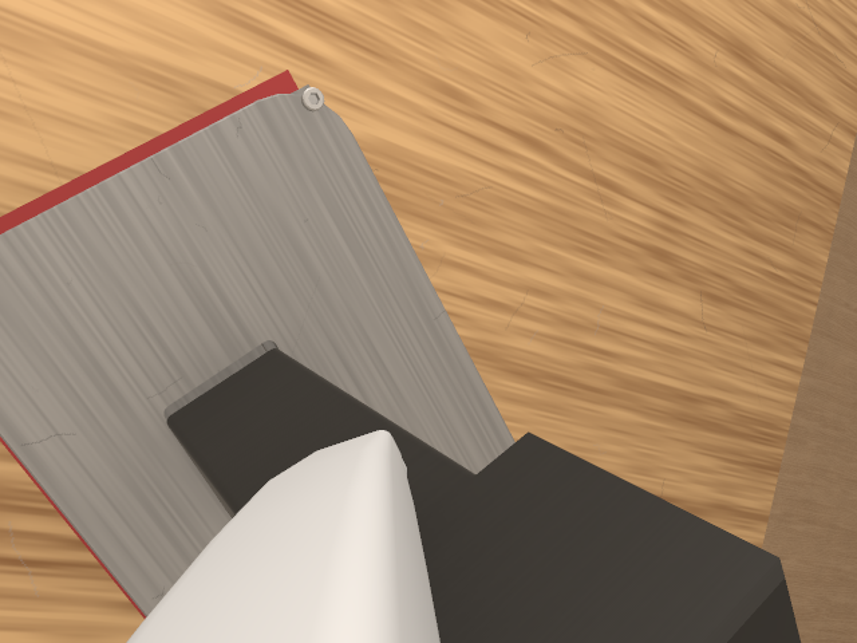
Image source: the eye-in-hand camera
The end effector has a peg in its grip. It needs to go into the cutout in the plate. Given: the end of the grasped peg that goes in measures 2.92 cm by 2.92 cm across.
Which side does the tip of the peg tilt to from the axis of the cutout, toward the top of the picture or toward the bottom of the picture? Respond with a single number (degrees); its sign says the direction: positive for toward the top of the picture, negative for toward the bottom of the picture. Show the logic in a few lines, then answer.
Tip at [252, 429]
50 mm back along its center line: [345, 520]
If it were straight, that would be at [330, 488]
The difference has a component of 34.8 px toward the bottom of the picture
At about 5.59 px/mm, that's 34.8 / 5.59 = 6.2 mm
Its tail end leans asin(6.2 / 50) = 7° that way, so its tip points toward the top of the picture
So: 7
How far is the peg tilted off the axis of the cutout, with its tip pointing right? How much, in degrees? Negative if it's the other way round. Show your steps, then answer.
Tip at [252, 429]
50 mm back along its center line: [345, 520]
If it were straight, that would be at [330, 488]
The difference has a component of 15.7 px right
At about 5.44 px/mm, that's 15.7 / 5.44 = 2.9 mm
Its tail end leans asin(2.9 / 50) = 3° that way, so its tip points left
So: -3
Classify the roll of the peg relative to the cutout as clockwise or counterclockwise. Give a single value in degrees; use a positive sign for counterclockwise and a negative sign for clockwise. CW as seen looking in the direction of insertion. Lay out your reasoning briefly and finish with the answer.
Across its tip, its midline runs from [200, 465] to [301, 396]
Matched to the cutout, that would run from [200, 466] to [300, 395]
So it's rolled about 1° clockwise
So: -1
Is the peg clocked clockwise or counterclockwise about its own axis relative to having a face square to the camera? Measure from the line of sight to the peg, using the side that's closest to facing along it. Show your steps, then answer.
Across its tip, its midline runs from [200, 465] to [301, 396]
Square to the camera, that would run from [207, 474] to [294, 387]
So it's rolled about 12° clockwise
So: Clockwise
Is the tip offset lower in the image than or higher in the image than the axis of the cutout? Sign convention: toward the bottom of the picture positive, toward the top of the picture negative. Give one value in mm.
0.8
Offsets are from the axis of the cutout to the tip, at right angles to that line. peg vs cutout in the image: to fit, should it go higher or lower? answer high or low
high
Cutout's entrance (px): [251, 424]
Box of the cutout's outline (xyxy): [160, 337, 333, 512]
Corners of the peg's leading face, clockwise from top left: [168, 419], [274, 349], [326, 439], [230, 509]
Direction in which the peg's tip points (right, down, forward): [-0.53, -0.20, 0.83]
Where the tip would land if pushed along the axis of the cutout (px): [249, 428]
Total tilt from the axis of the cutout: 8 deg
